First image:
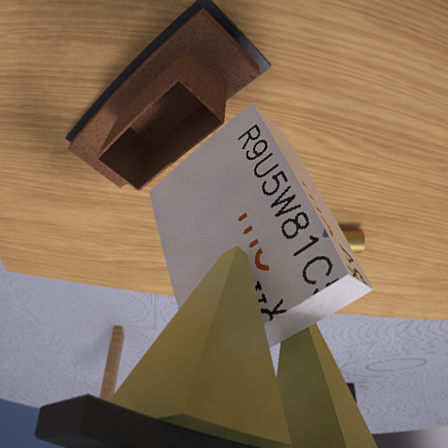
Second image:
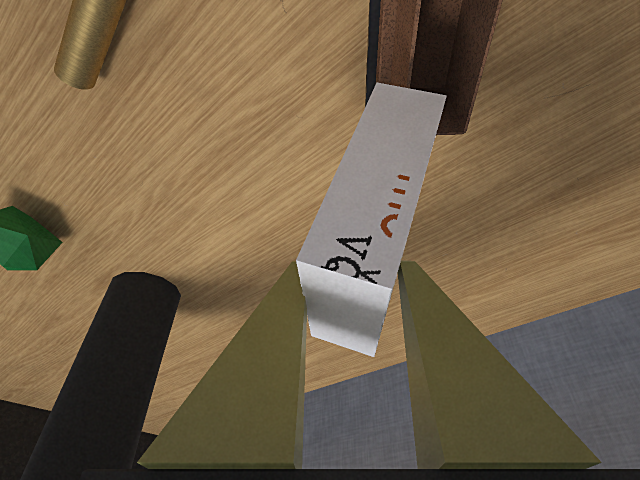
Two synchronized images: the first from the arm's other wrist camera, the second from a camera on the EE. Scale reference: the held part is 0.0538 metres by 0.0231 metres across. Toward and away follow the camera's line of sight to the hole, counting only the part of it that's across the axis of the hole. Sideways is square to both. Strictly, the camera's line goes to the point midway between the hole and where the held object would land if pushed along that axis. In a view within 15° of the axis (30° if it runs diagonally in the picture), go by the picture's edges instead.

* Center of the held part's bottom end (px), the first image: (215, 161)
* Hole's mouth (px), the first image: (155, 140)
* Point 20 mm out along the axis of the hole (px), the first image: (146, 166)
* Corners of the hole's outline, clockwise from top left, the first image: (98, 159), (178, 80), (221, 121), (138, 189)
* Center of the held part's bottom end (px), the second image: (400, 149)
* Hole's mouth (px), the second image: (446, 67)
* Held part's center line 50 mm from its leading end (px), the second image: (363, 256)
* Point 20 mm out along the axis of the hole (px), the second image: (458, 94)
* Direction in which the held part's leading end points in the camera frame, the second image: [0.33, -0.79, 0.52]
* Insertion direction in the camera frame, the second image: [0.00, -0.74, 0.67]
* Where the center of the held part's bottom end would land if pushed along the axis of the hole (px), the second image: (394, 121)
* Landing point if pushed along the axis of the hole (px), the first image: (218, 136)
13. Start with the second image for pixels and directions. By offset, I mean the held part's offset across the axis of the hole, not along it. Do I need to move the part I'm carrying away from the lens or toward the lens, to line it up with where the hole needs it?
I need to move it toward the lens.
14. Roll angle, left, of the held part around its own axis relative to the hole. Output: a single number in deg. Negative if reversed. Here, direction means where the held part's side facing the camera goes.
-2
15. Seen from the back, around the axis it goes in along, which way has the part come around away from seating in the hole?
Clockwise
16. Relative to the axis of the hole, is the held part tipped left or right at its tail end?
Left
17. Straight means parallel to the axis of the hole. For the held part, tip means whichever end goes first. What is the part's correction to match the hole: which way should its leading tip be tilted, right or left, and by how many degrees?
Left, 21 degrees
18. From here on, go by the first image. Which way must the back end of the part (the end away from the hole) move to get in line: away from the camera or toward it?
Toward it
